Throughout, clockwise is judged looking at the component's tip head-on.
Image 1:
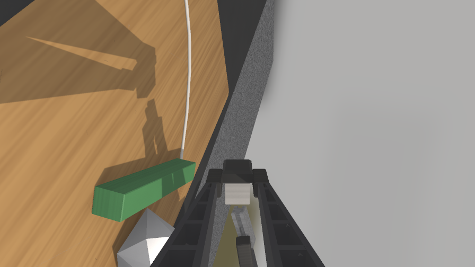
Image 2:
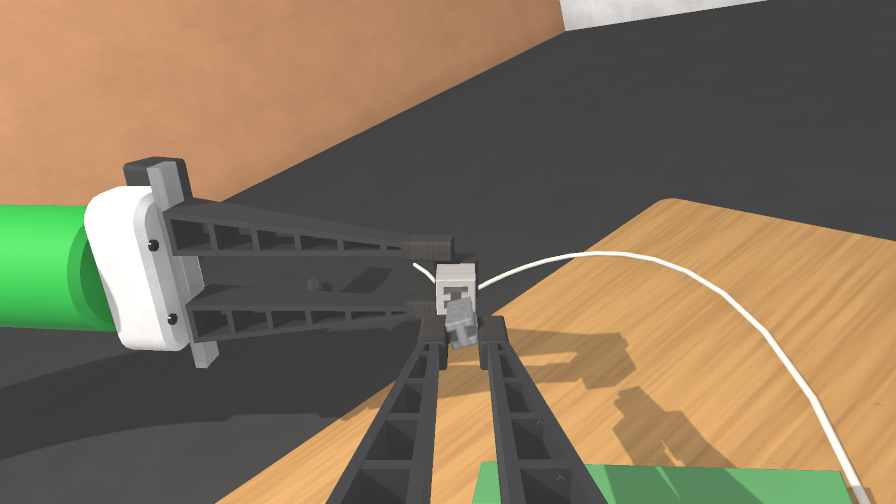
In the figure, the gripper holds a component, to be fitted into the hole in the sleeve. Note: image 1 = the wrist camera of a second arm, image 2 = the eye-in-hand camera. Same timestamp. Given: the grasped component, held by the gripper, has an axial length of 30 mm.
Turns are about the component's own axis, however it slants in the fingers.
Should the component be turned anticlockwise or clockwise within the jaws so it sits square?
Anticlockwise
